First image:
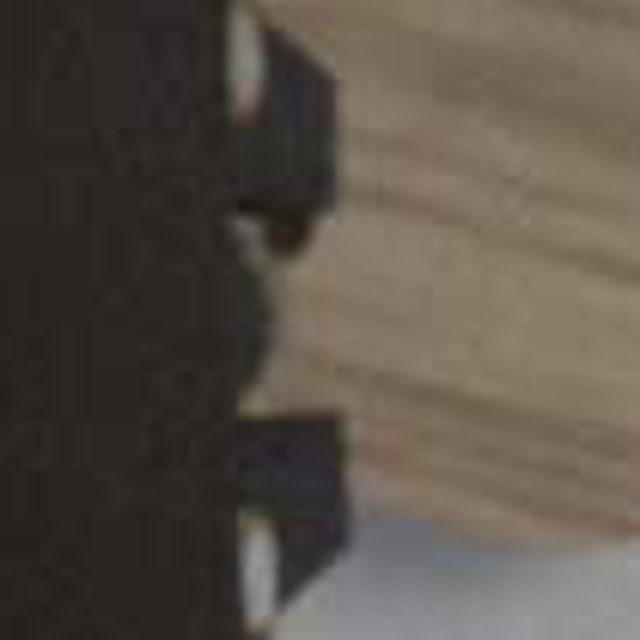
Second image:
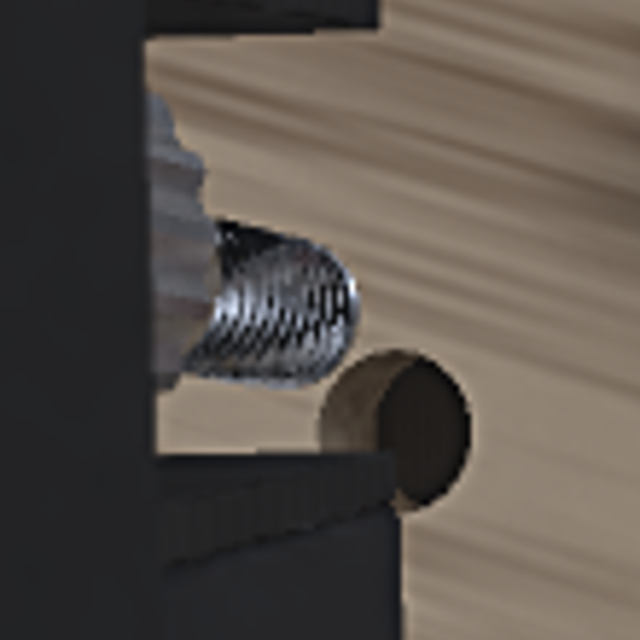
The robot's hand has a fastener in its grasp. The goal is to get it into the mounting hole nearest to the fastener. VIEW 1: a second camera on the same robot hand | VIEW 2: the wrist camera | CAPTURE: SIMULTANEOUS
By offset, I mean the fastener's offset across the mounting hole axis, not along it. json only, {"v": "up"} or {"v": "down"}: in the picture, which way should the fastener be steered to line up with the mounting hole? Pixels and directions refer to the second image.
{"v": "down"}

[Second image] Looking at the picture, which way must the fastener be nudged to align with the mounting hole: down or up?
Down

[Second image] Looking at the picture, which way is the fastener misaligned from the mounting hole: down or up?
Up

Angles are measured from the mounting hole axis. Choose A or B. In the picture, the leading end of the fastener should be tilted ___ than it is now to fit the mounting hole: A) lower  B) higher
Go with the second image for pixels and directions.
B

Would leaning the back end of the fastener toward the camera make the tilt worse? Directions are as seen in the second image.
No

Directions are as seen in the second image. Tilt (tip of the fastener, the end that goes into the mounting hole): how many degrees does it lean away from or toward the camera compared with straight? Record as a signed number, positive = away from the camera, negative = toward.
-5°
